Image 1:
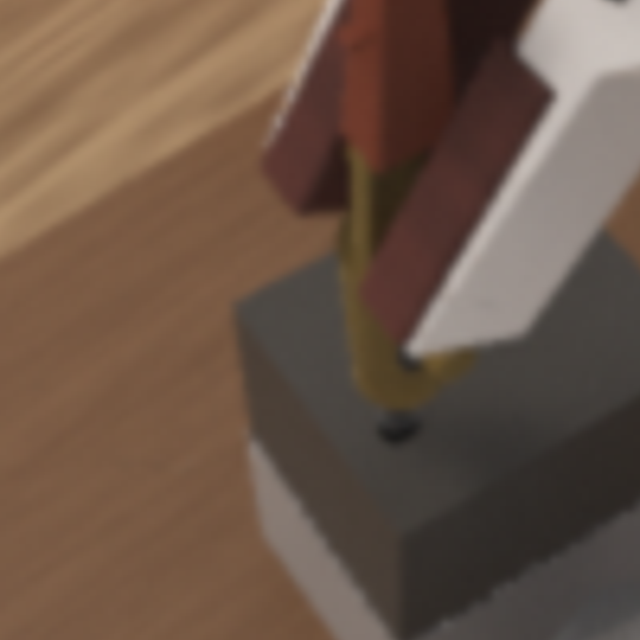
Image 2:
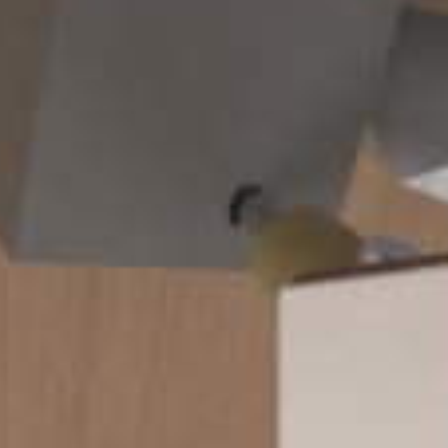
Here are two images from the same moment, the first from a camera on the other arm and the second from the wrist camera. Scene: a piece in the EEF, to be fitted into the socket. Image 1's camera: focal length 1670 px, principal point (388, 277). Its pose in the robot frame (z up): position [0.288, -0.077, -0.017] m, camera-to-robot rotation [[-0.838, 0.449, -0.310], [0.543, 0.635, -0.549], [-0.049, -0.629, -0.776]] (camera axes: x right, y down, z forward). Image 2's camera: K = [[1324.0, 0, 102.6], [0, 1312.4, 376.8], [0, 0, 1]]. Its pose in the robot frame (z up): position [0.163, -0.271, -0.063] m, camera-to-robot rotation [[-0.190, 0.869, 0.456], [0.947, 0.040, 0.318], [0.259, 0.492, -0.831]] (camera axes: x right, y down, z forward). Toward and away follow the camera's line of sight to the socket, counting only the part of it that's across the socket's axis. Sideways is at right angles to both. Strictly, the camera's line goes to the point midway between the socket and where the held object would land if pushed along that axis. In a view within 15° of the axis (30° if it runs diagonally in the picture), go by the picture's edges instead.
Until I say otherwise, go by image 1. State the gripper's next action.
It's lined up and straight, so guide it straight in.
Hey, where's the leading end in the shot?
(399, 417)
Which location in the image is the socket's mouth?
(399, 425)
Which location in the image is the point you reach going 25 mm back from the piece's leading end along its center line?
(399, 321)
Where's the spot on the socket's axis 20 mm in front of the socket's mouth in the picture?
(399, 351)
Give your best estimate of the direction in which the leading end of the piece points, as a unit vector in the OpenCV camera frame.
[0.01, 0.58, 0.82]
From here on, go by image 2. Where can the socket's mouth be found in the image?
(247, 206)
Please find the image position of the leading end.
(253, 213)
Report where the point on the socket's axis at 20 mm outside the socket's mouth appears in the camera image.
(314, 268)
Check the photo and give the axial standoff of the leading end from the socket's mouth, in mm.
2.2
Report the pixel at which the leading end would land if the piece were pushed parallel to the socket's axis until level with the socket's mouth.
(247, 206)
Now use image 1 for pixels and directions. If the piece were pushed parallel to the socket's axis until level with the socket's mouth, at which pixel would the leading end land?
(399, 425)
